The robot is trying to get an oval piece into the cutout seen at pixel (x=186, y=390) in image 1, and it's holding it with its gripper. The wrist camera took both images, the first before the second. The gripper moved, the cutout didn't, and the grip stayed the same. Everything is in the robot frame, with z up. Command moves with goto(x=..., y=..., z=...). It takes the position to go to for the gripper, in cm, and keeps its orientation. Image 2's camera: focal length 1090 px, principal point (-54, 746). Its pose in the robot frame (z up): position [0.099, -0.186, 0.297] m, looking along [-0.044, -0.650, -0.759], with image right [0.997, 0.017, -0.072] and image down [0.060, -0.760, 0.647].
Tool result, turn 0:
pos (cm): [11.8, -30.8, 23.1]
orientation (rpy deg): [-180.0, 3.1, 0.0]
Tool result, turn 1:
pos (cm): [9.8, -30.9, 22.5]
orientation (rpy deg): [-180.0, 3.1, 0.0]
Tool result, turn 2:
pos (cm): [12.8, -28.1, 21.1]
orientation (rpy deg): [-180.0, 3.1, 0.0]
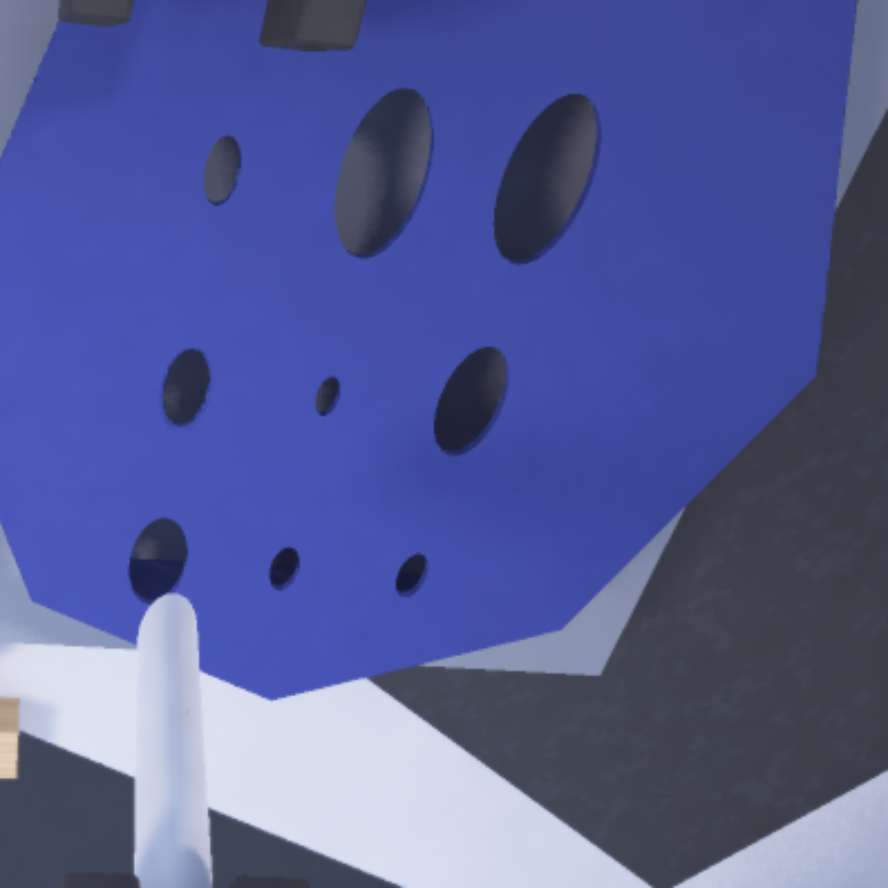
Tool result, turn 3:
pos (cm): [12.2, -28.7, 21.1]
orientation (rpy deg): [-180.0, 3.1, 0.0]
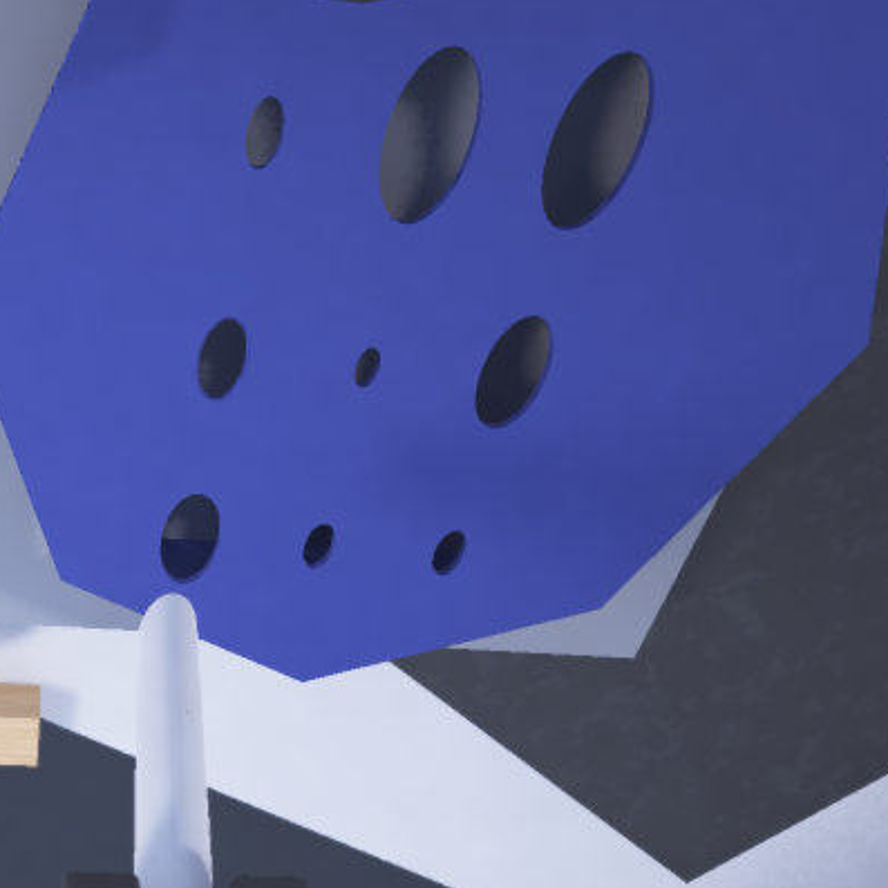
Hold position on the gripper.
goto(x=12.2, y=-28.7, z=21.1)
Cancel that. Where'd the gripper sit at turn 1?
[9.8, -30.9, 22.5]
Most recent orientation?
[-180.0, 3.1, 0.0]
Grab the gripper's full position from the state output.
[12.2, -28.7, 21.1]
